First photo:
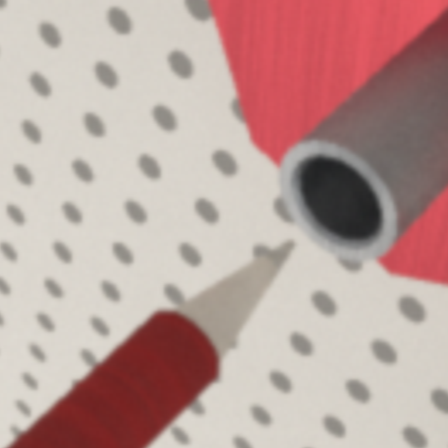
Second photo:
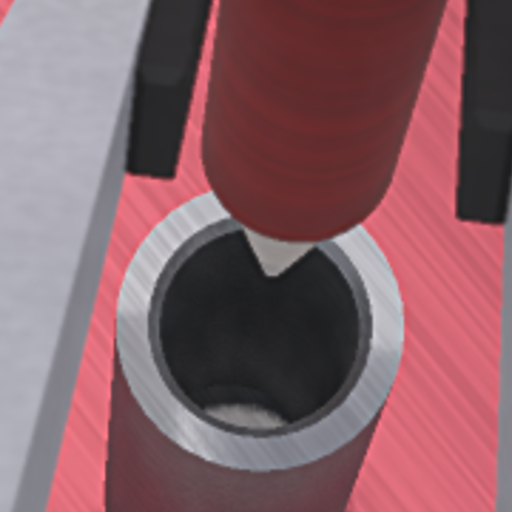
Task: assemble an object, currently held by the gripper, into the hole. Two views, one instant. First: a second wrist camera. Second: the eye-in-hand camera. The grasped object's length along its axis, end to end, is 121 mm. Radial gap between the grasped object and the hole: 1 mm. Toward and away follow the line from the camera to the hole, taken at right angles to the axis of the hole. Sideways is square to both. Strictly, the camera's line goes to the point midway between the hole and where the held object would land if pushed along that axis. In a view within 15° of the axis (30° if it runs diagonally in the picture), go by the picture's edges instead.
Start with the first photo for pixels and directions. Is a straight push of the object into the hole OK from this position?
Yes. It's lined up and straight, so push it straight in.
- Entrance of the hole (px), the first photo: (336, 202)
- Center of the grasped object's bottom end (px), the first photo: (292, 243)
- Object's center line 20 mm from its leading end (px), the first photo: (195, 336)
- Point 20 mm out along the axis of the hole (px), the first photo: (247, 289)
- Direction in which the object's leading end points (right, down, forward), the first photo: [0.69, -0.59, 0.42]
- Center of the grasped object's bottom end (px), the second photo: (272, 267)
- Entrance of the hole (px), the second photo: (260, 323)
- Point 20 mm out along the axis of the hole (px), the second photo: (282, 225)
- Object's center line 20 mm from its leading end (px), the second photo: (296, 159)
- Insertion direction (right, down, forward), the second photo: [-0.08, 0.50, 0.86]
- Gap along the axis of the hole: 10 mm
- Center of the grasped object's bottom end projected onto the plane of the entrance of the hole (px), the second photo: (262, 312)
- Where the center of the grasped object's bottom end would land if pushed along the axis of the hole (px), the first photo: (332, 203)
